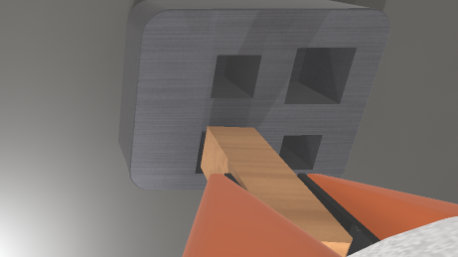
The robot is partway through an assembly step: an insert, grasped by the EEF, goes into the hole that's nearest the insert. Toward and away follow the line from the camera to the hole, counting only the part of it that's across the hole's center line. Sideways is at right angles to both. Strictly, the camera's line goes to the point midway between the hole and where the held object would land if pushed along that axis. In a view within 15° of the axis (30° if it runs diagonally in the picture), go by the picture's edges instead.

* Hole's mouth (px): x=221, y=152
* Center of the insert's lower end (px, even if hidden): x=226, y=146
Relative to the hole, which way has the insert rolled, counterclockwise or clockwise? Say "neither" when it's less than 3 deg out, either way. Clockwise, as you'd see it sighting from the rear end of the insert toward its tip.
neither
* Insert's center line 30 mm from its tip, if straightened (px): x=263, y=189
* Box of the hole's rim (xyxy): [194, 131, 249, 173]
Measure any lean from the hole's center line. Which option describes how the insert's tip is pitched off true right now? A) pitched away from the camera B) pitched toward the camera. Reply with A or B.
A
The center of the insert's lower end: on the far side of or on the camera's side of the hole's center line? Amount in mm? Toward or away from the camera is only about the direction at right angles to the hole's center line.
Camera's side, 5 mm
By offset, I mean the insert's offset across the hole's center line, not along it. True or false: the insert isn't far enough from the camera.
True
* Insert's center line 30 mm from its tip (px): x=253, y=188
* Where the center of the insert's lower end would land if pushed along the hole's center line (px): x=220, y=140
